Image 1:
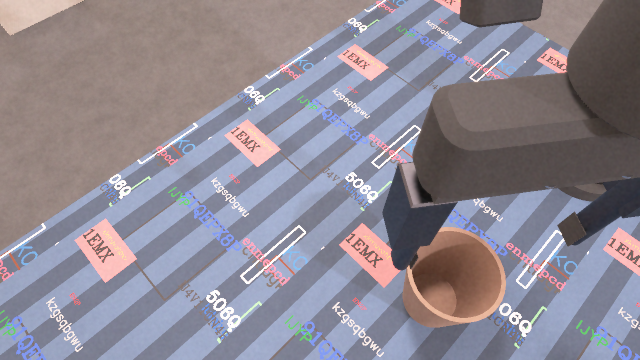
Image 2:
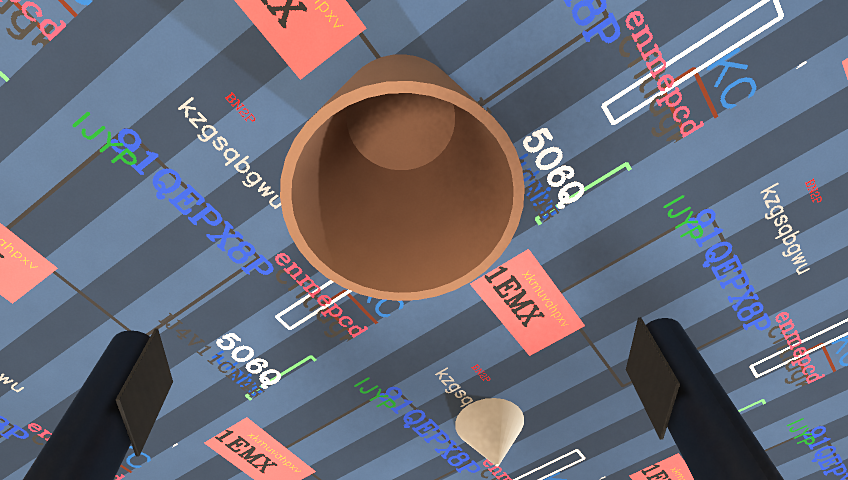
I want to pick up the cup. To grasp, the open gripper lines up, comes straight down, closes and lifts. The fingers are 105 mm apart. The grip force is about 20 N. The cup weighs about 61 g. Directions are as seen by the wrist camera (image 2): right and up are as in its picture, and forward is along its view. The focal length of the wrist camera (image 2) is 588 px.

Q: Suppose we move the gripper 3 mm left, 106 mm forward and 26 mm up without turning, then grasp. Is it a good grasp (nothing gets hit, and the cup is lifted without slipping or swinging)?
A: No.
